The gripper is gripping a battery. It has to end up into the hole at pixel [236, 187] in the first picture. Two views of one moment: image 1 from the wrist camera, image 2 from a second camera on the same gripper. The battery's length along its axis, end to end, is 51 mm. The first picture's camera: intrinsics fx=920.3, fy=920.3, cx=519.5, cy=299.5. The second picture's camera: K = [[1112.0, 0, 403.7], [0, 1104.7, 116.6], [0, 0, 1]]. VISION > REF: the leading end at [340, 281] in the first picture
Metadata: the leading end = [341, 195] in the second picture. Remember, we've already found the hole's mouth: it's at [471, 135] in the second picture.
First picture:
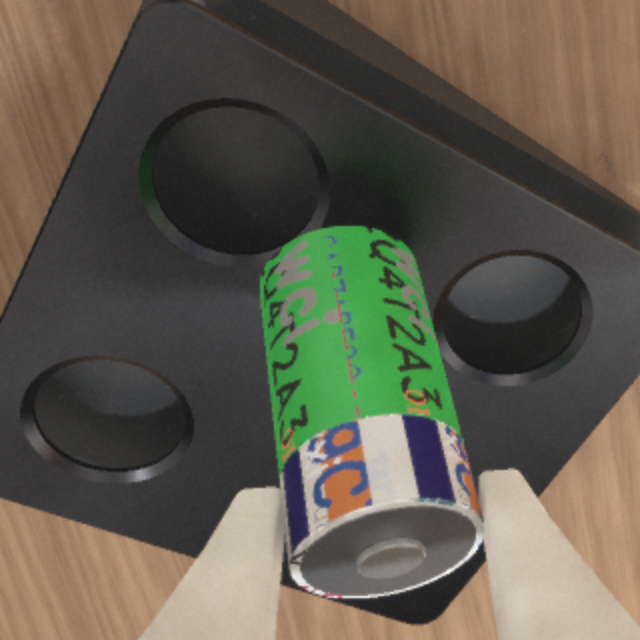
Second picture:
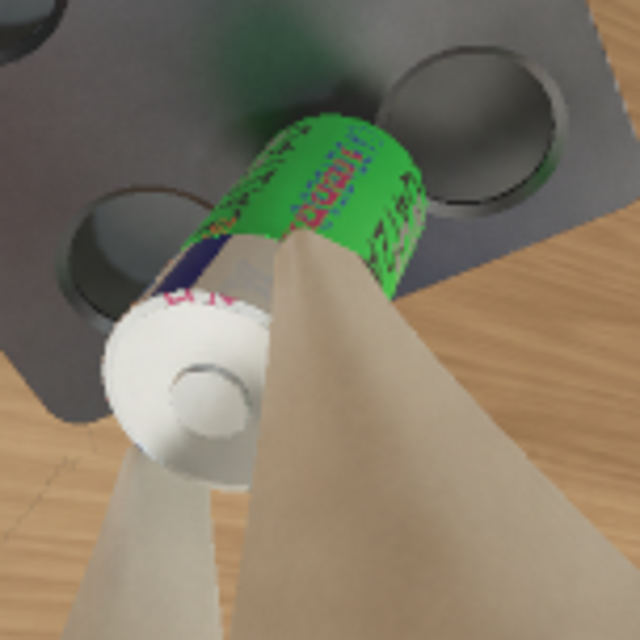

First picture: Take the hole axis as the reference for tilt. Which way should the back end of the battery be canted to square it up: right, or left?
It should be canted left.
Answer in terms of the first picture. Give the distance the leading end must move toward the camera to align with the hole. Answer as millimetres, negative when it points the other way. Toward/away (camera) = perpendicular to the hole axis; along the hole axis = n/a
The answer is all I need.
9.9
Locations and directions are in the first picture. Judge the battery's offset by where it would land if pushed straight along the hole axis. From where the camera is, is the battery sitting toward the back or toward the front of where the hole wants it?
back
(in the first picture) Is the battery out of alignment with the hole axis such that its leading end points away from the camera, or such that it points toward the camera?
Toward
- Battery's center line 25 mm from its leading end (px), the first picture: [362, 402]
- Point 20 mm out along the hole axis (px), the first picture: [219, 244]
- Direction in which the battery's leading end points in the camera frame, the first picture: [-0.26, -0.73, 0.63]
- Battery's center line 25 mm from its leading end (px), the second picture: [287, 280]
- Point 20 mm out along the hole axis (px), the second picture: [493, 200]
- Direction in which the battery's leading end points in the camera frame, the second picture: [0.22, -0.37, 0.90]
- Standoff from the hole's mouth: 8.1 mm
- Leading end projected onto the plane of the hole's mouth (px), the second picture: [338, 169]
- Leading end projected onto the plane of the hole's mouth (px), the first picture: [341, 257]
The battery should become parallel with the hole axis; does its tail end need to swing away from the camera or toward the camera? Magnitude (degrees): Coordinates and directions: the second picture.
7° away
